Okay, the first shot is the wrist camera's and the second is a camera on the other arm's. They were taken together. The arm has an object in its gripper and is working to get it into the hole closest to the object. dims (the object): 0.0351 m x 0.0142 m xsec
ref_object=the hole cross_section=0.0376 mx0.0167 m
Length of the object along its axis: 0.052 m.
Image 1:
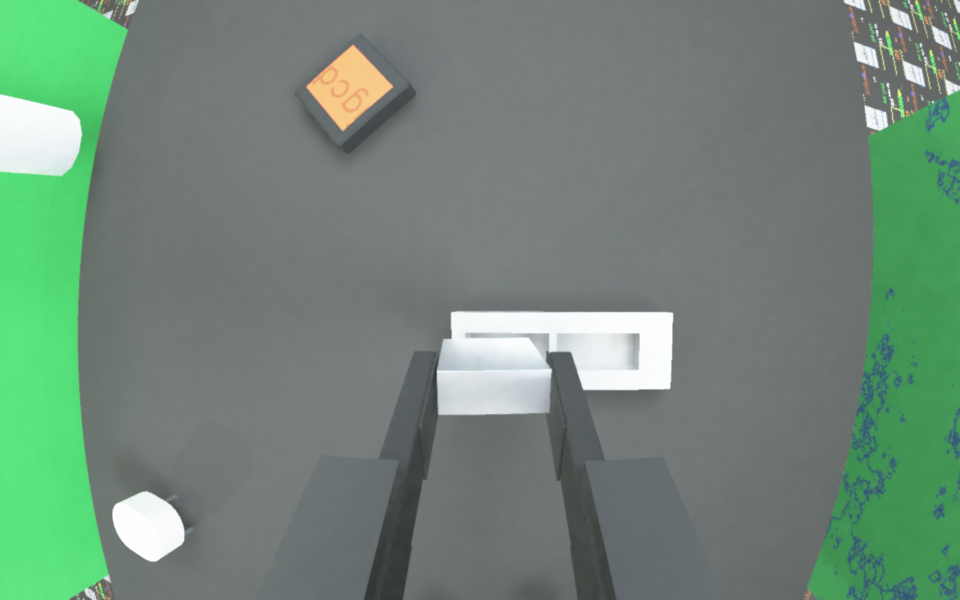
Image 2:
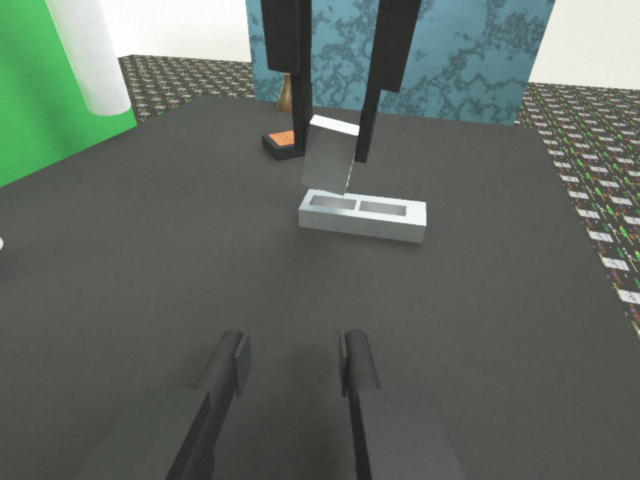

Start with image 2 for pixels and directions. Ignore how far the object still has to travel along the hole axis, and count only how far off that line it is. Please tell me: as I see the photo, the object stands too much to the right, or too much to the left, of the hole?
Too much to the left
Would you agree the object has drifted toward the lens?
No
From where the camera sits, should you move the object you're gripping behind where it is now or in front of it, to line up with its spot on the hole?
In front
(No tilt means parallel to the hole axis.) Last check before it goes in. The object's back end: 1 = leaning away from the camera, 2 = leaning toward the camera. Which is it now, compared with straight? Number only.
2
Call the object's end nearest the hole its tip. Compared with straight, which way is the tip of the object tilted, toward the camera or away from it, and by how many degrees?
Away from the camera, 7°
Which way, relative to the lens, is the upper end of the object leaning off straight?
Toward the lens
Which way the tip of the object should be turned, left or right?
It should be turned to the right.
